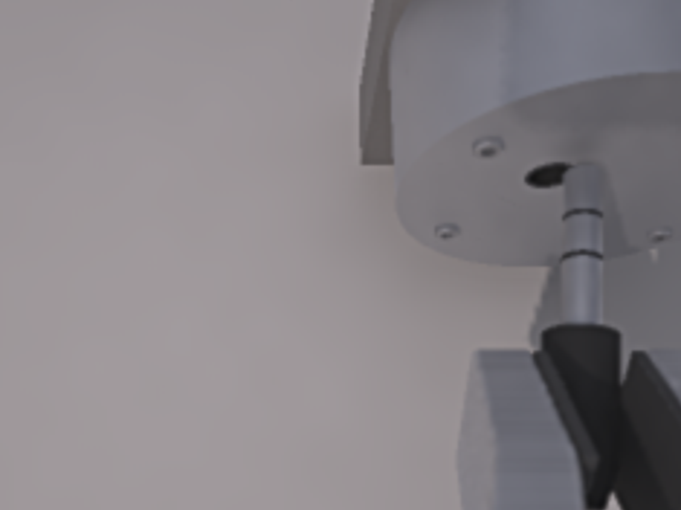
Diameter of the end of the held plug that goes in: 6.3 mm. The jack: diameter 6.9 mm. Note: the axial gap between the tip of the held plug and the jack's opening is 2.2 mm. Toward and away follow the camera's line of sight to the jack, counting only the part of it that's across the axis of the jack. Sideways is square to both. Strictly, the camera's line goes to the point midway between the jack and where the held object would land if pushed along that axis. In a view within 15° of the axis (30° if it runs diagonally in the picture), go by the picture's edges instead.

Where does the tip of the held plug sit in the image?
(583, 170)
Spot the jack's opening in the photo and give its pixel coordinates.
(550, 175)
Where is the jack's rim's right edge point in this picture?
(570, 171)
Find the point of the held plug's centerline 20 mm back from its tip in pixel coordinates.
(581, 277)
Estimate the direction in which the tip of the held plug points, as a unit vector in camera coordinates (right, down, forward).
[0.13, -0.95, 0.30]
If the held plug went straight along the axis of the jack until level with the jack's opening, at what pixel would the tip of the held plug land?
(582, 158)
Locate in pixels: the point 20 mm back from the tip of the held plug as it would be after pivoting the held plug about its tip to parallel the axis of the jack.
(597, 278)
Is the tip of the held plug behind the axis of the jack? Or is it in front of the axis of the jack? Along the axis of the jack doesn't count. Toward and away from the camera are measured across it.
In front
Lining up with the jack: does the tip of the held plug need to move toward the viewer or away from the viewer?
Away
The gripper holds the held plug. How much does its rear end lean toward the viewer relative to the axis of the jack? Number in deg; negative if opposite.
3
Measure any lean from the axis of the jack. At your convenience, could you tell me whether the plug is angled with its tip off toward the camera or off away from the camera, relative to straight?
Away
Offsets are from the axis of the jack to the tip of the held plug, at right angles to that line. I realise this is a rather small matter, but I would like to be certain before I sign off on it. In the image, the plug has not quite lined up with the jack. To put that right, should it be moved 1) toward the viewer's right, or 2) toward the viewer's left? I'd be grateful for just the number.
2
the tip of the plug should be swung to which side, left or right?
left
